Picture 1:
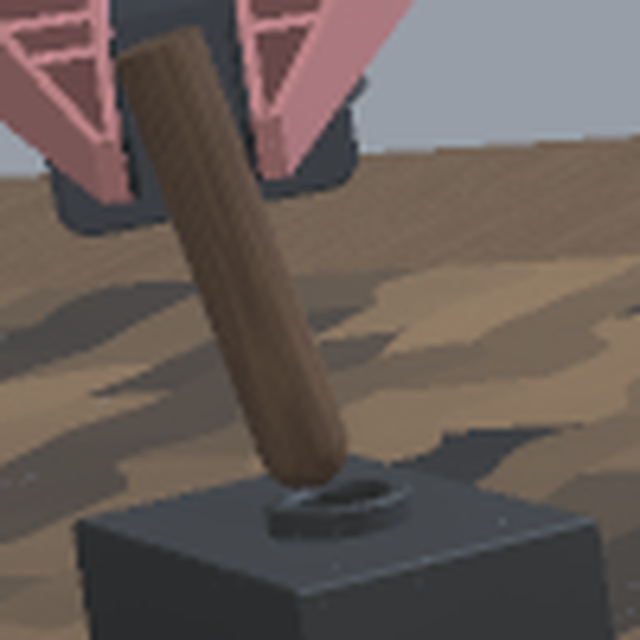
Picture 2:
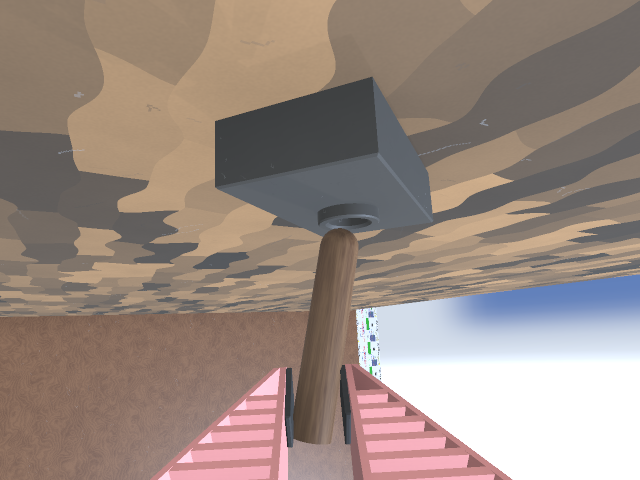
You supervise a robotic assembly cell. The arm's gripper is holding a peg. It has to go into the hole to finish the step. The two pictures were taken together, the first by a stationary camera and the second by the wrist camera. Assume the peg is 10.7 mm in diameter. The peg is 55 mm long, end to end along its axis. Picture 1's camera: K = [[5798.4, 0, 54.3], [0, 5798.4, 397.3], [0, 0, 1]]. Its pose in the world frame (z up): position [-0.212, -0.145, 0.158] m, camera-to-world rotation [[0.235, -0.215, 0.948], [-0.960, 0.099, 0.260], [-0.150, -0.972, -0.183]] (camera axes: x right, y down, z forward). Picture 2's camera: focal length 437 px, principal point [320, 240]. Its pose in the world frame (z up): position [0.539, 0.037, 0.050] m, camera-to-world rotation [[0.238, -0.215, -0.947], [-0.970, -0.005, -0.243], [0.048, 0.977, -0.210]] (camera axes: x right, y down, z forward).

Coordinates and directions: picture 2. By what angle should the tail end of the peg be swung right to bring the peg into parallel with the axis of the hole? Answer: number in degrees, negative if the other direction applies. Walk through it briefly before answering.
Tip at [342, 229]
50 mm back along its center line: [313, 418]
If it were straight, that would be at [353, 420]
The difference has a component of 39.8 px left
At about 3.95 px/mm, that's 39.8 / 3.95 = 10.1 mm
Its tail end leans asin(10.1 / 50) = 12° that way, so its tip points right
So: 12
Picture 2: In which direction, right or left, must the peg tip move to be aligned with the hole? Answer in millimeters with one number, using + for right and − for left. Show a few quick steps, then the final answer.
Tip at [342, 229], hole at [348, 224]
Gap along the axis ≈ 1.3 mm
Pushed straight in, it lands at [341, 224]
Its miss has a component of 7.0 px left
Scale that way ≈ 3.6 px/mm
Offset = 7.0 / 3.6 = 1.9 mm
So: 1.9
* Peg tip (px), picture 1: [318, 485]
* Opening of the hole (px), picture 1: [337, 494]
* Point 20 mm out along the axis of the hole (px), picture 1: [312, 325]
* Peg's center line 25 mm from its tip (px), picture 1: [244, 285]
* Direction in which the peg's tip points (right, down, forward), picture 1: [0.35, 0.92, 0.17]
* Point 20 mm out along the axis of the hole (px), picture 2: [353, 296]
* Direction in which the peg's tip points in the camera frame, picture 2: [0.16, -0.96, 0.22]
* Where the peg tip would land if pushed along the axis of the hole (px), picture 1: [320, 497]
